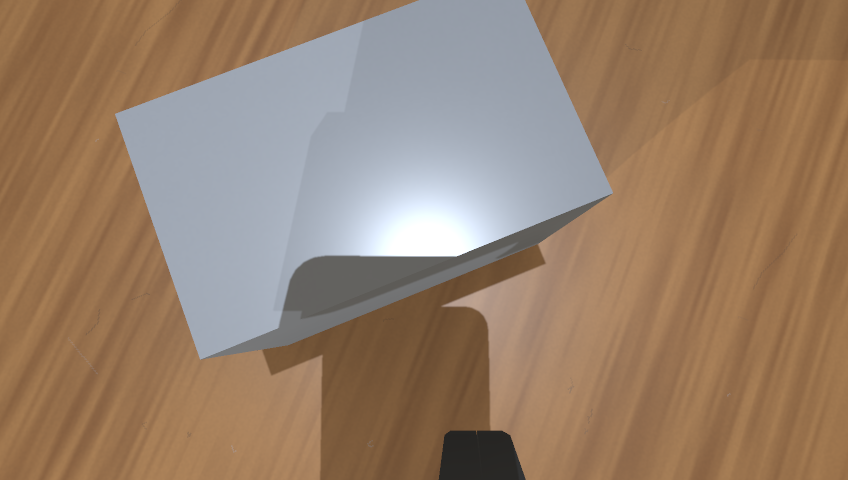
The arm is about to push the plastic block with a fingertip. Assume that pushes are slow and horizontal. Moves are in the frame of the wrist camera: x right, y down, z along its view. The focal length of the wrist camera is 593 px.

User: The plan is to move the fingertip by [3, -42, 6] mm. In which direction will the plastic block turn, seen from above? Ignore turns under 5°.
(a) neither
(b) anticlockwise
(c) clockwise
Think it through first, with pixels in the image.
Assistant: The push goes from [475, 439] to [488, 199].
In the image, it goes mostly up.
The center of mass is at [376, 194]. Projected to the push's height, it's at [374, 189].
The push's line passes right of the center of mass.
Pushing up, right of the center of mass, turns it counterclockwise.
Answer: b
